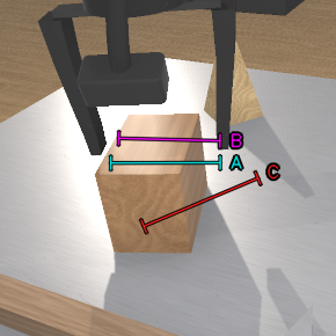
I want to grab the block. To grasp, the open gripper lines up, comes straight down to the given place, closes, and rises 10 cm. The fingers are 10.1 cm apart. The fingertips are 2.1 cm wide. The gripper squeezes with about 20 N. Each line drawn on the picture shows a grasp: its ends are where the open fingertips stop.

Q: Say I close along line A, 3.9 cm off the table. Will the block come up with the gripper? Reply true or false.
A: true
